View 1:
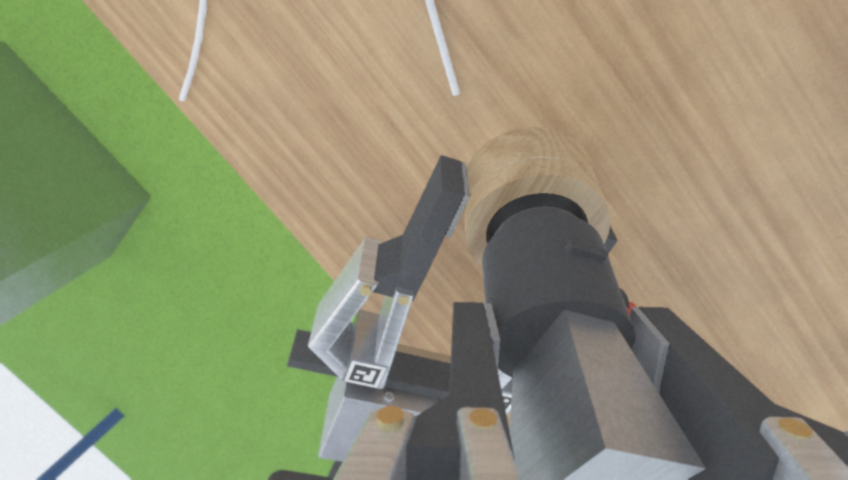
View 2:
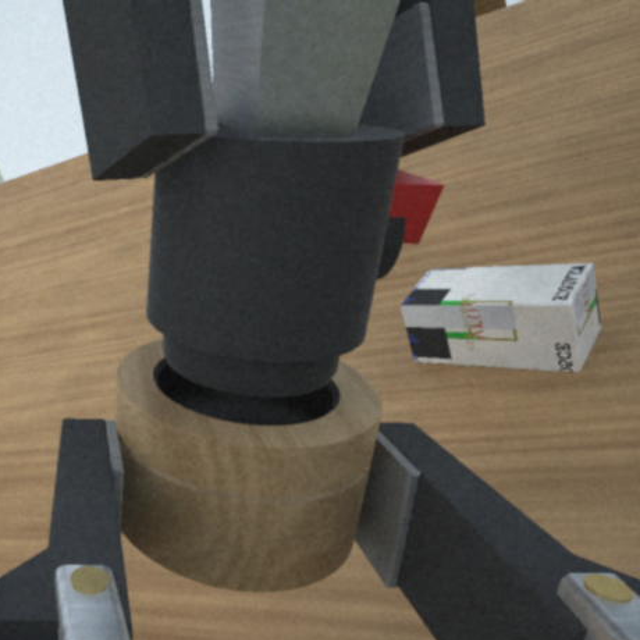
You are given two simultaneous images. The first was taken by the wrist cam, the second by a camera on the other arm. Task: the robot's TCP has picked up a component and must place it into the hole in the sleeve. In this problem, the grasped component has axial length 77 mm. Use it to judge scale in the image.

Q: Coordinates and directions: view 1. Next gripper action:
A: It's lined up and straight, so slide it straight in.
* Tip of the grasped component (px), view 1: [538, 242]
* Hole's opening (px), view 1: [536, 233]
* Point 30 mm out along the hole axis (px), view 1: [551, 304]
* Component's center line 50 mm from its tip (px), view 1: [567, 381]
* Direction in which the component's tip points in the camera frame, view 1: [0.03, -0.67, 0.74]
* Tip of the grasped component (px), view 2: [246, 360]
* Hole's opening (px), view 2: [243, 380]
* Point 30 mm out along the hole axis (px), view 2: [264, 217]
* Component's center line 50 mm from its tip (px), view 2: [284, 60]
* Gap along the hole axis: 4.1 mm
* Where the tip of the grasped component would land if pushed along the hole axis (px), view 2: [243, 380]
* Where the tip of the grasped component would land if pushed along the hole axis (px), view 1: [536, 233]

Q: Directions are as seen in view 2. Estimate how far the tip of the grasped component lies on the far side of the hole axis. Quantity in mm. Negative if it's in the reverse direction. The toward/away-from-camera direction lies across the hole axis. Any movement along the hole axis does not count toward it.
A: +0.1
